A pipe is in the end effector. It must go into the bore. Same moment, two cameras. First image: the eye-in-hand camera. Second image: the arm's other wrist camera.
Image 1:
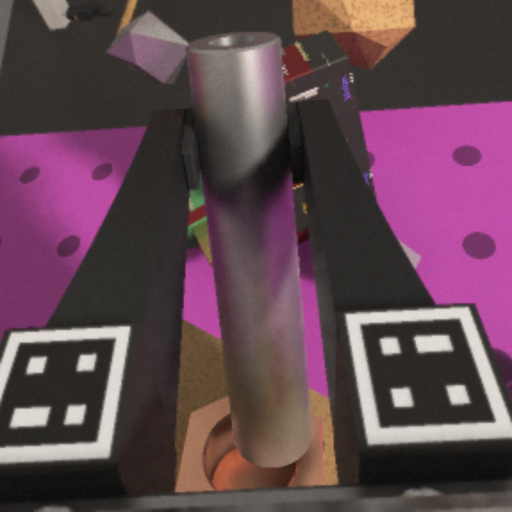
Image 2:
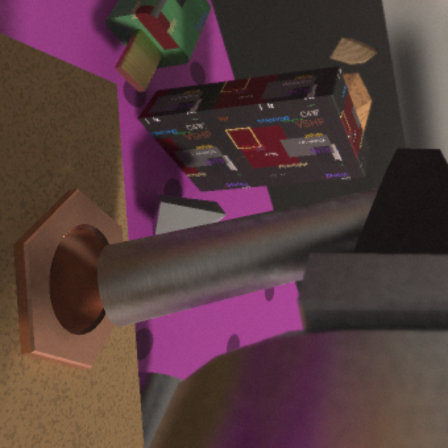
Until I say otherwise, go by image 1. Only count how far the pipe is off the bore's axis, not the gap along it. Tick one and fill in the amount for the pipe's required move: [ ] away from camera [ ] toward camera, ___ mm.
Toward camera, 1.9 mm

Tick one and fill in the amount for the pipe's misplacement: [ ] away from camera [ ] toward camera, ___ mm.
Away from camera, 1.9 mm

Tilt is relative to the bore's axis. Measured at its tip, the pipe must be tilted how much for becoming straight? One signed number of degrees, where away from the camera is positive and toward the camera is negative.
+10.2°

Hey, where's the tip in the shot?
x=273, y=432

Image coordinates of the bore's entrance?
x=251, y=452

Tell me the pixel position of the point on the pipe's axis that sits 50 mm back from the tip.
x=254, y=255

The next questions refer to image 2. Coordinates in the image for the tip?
x=116, y=284

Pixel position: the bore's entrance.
x=86, y=278

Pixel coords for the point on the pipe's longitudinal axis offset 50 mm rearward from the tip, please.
x=323, y=236

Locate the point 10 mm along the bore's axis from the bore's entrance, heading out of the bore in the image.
x=133, y=272

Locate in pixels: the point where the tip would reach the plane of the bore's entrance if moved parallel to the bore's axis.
x=100, y=286

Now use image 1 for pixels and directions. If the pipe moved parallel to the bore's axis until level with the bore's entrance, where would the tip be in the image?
x=273, y=441

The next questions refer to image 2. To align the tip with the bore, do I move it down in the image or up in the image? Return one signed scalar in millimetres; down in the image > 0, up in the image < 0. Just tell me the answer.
-2.4

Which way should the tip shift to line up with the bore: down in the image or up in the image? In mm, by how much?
Up, 2.4 mm
